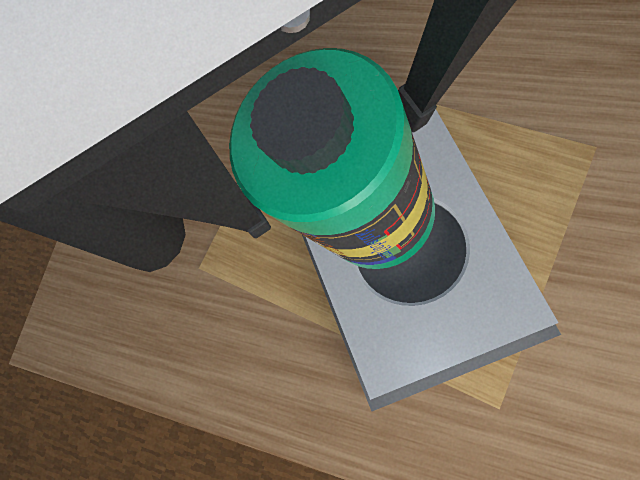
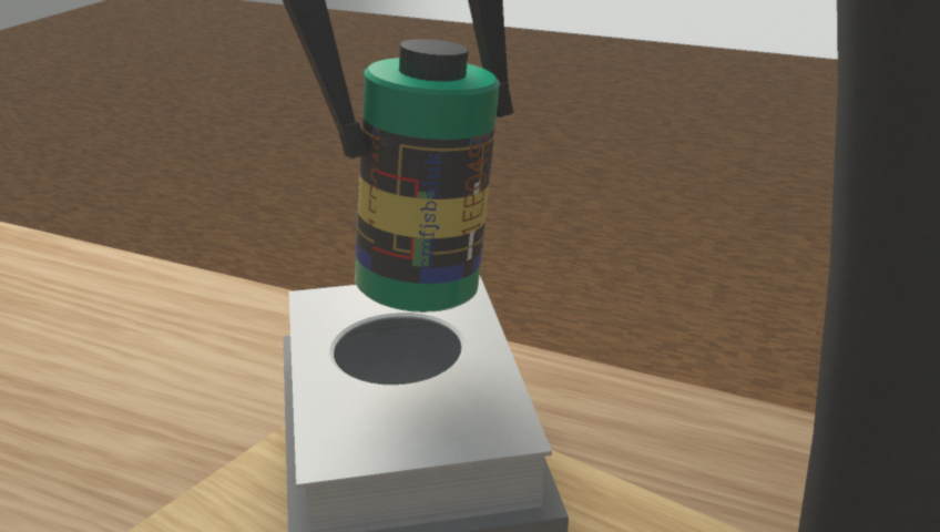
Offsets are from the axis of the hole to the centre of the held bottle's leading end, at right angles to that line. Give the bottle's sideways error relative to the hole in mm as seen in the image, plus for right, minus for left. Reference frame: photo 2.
+11.5 mm
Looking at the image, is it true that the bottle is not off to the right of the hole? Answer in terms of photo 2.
No
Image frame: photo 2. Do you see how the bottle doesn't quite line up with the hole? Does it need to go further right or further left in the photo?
It needs to go further left.
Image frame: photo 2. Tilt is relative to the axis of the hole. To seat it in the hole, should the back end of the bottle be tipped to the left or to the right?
left
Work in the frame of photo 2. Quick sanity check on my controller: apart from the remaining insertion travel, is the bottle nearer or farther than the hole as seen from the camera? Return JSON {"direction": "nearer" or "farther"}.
{"direction": "nearer"}
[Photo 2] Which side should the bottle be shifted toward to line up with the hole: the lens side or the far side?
the far side
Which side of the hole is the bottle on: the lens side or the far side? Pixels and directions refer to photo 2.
the lens side
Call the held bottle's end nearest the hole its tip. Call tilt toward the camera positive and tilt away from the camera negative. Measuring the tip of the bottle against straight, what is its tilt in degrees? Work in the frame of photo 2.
+2°
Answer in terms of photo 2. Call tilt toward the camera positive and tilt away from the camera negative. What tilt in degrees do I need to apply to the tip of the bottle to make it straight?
-2°
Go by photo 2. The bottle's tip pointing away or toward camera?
toward
